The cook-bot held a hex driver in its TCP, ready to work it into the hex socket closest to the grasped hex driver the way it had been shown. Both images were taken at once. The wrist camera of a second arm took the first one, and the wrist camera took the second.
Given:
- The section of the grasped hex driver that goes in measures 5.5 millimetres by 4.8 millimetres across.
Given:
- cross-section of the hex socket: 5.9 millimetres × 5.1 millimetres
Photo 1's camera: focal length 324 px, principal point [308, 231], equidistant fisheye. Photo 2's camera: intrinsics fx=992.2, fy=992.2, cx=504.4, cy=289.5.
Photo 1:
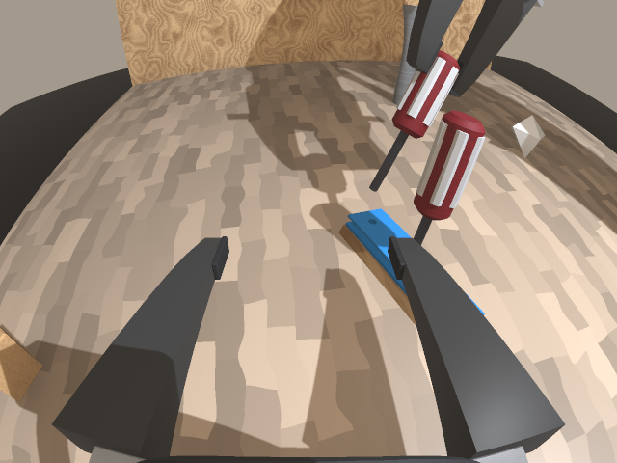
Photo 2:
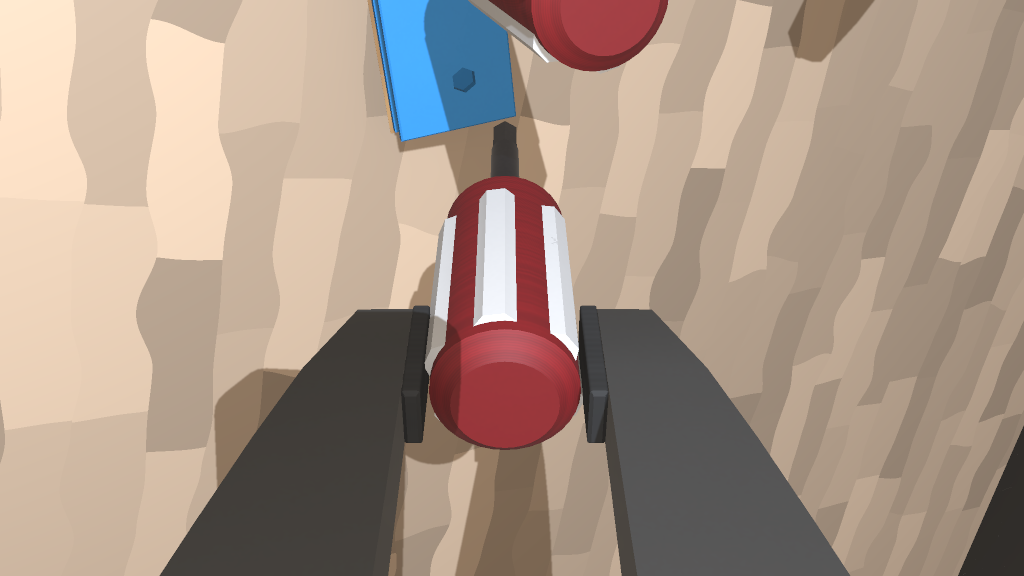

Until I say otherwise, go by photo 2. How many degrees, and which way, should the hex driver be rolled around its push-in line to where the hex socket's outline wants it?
5.7° counterclockwise.

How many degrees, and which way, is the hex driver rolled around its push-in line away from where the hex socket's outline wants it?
5.7° clockwise.
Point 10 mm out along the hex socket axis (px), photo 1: [376, 208]
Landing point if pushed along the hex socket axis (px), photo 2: [476, 102]

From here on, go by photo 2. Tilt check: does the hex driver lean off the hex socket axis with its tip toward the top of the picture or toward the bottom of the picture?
Up

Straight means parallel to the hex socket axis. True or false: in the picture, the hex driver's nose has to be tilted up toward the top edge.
False
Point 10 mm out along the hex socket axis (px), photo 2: [477, 93]
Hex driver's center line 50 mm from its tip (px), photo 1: [413, 117]
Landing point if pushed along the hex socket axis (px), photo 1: [364, 216]

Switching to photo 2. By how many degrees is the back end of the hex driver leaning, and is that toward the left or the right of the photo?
18.6°, toward the left.

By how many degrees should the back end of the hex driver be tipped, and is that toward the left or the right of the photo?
18.6°, toward the right.
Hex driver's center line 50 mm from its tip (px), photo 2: [504, 250]
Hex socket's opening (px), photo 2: [464, 80]
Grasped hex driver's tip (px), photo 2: [504, 132]
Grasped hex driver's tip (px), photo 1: [372, 189]
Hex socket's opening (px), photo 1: [372, 221]

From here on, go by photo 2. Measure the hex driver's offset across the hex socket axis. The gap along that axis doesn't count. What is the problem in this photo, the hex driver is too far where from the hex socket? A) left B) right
B
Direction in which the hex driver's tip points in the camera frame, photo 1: [-0.42, 0.80, 0.42]

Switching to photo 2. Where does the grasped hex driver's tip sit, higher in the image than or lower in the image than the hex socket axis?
Lower

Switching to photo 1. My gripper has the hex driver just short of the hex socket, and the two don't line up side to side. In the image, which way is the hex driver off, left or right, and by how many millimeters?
Left, 5.8 mm

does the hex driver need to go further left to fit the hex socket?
no
